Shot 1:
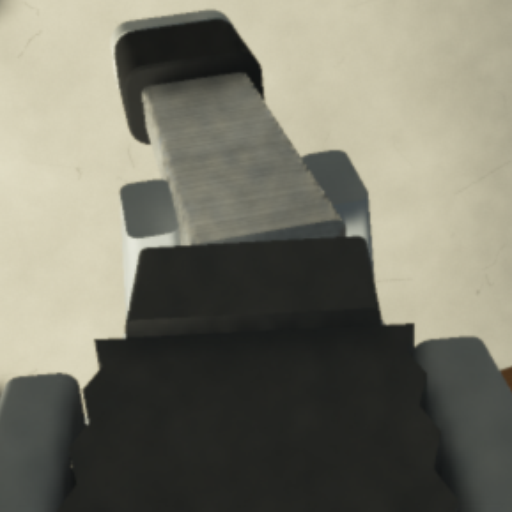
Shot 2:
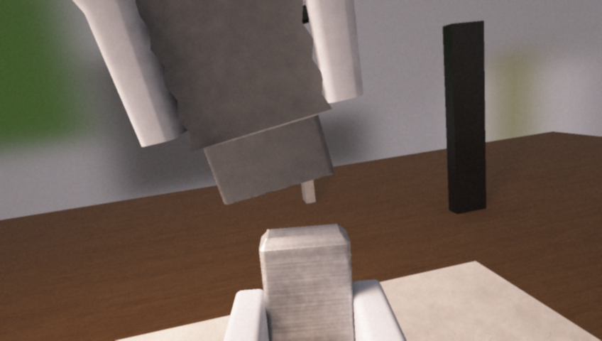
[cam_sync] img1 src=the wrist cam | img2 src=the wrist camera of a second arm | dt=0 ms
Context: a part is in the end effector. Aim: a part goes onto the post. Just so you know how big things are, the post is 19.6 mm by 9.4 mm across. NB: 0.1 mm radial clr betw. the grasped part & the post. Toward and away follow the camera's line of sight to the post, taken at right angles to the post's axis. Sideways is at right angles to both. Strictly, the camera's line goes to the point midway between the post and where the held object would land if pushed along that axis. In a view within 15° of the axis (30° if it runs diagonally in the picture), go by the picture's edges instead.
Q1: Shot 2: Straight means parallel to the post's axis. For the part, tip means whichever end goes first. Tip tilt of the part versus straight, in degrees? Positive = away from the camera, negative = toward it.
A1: +4°

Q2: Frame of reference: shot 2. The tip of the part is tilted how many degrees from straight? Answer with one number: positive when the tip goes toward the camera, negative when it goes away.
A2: -4°

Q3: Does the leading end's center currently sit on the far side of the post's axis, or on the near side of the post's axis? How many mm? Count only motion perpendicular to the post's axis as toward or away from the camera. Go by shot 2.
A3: 4.4 mm to the far side

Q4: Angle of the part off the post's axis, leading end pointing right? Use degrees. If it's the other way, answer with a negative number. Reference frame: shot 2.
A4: +12

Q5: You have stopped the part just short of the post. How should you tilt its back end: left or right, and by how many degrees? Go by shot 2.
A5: Right, 12°
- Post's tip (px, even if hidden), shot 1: (275, 272)
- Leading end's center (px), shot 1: (256, 294)
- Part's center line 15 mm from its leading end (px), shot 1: (256, 389)
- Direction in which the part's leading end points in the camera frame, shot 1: [0.02, -0.41, 0.91]
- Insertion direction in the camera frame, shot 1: [-0.19, -0.32, 0.93]
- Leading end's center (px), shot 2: (280, 179)
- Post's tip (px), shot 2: (303, 230)
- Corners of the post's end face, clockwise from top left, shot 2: (267, 228), (338, 222), (342, 233), (265, 239)
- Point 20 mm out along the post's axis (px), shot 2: (296, 141)
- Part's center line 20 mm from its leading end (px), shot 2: (251, 94)
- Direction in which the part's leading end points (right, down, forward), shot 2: [0.29, 0.92, 0.28]
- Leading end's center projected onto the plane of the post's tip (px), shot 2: (284, 225)
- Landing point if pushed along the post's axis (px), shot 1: (237, 247)
